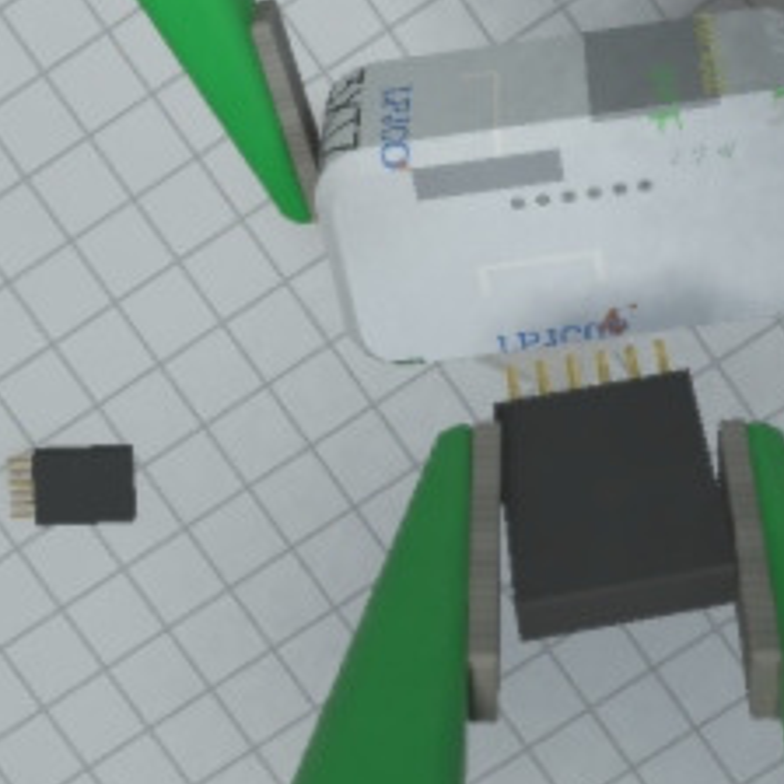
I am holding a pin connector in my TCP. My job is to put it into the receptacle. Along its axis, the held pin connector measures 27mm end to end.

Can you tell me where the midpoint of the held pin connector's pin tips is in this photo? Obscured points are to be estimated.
[585, 356]
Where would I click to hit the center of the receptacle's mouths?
[581, 195]
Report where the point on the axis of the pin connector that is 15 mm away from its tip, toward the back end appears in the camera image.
[607, 482]
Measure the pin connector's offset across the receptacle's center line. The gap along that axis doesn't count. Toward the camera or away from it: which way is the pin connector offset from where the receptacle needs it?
Toward
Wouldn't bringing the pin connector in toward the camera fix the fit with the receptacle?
No
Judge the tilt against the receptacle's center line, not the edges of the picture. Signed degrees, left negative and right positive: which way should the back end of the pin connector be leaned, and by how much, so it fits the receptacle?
-4°
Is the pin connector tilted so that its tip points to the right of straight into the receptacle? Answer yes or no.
no
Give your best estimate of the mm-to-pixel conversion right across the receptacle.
10.2
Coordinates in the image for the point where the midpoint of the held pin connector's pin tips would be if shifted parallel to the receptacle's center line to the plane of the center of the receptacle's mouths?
[571, 153]
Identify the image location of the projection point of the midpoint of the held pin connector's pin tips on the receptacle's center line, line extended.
[596, 403]
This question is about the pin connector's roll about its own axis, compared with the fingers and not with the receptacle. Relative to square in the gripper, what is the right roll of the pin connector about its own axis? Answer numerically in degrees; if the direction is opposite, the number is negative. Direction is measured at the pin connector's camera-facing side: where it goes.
-8
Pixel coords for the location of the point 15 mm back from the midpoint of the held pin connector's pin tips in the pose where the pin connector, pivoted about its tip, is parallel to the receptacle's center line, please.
[594, 497]
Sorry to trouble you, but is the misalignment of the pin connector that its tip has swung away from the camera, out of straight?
Yes
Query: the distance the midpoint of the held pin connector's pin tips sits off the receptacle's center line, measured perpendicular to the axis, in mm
5.2
